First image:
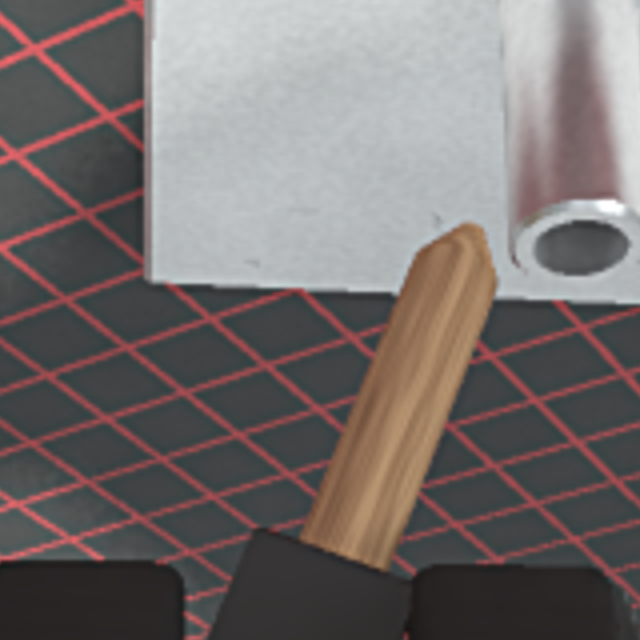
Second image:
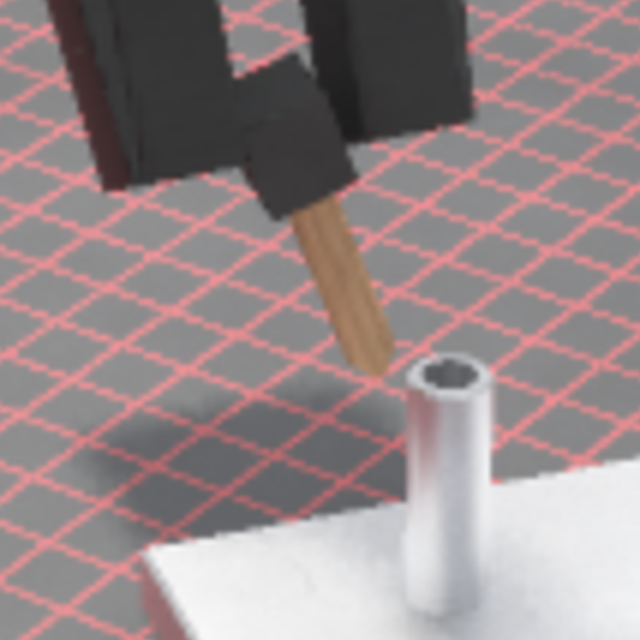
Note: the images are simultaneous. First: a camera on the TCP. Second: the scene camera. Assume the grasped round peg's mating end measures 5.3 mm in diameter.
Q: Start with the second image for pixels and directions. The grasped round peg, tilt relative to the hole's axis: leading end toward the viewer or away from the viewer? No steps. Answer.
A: Away

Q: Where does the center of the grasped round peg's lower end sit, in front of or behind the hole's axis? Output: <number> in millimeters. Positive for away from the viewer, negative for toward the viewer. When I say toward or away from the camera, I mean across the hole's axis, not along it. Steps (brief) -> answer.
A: The second image: leading end at (379, 373), hole at (450, 374)
The first image: leading end at (472, 230), hole at (580, 248)
Let g be the gap along the axis, d the offset away from the second image's camera, and s the offset to the right in the second image
s ≈ -7.1 mm
In the second image it looks 0.0 mm out along the axis: 0.86 g + 0.51 d = 0.0
In the first image it looks -1.5 mm out along the axis: 0.82 g - 0.48 d + 0.3 s = -1.5
Solving: g = 0.4 mm, d = -0.7 mm
Final answer: -0.7

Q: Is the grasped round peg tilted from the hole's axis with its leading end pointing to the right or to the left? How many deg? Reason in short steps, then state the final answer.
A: Leading end at (379, 373)
30 mm back along its center line: (287, 144)
If it were straight, that would be at (381, 110)
The difference has a component of 92.9 px to the left
At about 10.23 px/mm, that's 92.9 / 10.23 = 9.1 mm
Its rear end leans asin(9.1 / 30) = 18° that way, so its leading end points to the right
Final answer: Right, 18°
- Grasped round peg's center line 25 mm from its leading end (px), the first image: (332, 583)
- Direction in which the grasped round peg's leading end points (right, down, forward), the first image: [0.34, -0.85, 0.39]
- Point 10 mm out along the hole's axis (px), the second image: (451, 289)
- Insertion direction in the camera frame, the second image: [-0.01, 0.84, 0.54]
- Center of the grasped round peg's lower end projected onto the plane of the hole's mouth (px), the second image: (379, 376)
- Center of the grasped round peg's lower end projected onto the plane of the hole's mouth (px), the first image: (472, 224)

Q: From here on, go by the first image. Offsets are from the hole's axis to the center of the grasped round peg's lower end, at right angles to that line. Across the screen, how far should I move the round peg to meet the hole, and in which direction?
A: 6.5 mm to the right

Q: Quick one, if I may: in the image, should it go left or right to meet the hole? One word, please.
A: right
